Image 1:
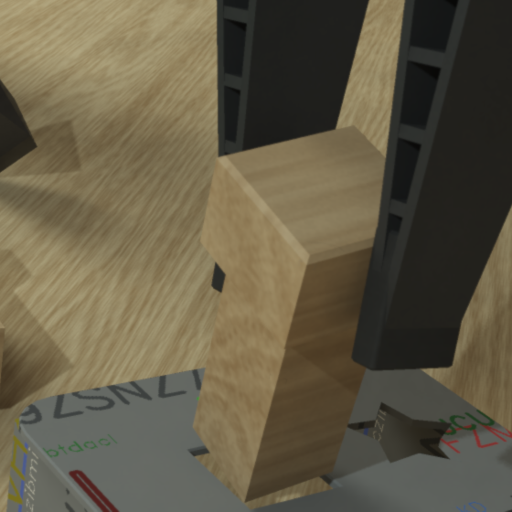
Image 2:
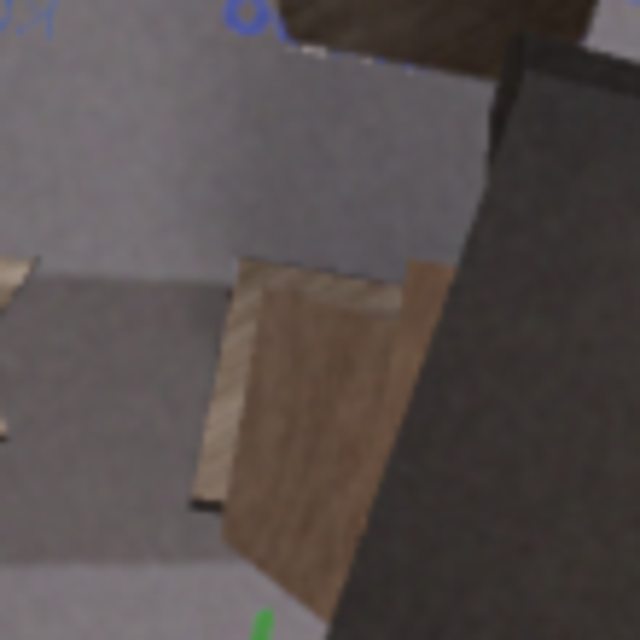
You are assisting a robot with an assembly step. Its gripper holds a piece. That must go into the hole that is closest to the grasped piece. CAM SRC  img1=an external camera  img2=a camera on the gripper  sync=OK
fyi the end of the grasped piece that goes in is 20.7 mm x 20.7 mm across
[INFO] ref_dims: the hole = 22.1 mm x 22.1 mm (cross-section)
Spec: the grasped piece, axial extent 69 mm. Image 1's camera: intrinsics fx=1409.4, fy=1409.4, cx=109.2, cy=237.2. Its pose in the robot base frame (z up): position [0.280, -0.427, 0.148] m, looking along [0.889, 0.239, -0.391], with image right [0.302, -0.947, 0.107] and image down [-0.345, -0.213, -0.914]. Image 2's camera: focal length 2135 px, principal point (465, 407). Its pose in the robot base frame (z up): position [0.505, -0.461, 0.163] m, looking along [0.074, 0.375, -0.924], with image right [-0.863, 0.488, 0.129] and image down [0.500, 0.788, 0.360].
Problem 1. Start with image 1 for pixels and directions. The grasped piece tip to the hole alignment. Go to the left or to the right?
Right
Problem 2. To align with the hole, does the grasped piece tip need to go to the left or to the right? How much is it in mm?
Right, 1.1 mm
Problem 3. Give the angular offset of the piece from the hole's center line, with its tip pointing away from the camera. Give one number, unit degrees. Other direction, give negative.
18
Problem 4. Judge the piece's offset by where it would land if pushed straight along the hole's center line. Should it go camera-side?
No.
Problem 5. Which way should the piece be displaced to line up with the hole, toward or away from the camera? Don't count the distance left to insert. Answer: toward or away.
away
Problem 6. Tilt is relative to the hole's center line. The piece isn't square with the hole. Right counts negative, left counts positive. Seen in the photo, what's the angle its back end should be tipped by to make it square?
4°
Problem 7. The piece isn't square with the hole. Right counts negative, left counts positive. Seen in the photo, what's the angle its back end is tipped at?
-4°
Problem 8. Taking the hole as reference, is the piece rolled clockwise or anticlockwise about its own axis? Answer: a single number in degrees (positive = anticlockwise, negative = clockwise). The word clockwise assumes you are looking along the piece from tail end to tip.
-1
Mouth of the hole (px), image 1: (264, 467)
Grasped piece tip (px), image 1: (261, 449)
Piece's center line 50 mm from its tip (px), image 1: (311, 267)
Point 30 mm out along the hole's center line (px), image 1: (287, 336)
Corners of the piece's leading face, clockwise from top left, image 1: (192, 427), (278, 399), (332, 471), (244, 503)
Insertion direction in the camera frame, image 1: [-0.11, 0.91, 0.39]
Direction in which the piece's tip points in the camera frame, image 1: [-0.10, 0.75, 0.66]
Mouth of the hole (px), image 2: (344, 406)
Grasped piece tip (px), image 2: (362, 431)
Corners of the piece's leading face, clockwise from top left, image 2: (263, 286), (501, 327), (457, 570), (219, 539)
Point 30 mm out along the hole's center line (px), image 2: (377, 559)
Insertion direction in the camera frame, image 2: [-0.13, -0.36, 0.92]
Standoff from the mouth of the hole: 4.5 mm
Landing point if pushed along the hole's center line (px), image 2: (358, 411)
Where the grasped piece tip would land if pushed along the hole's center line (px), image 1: (258, 468)
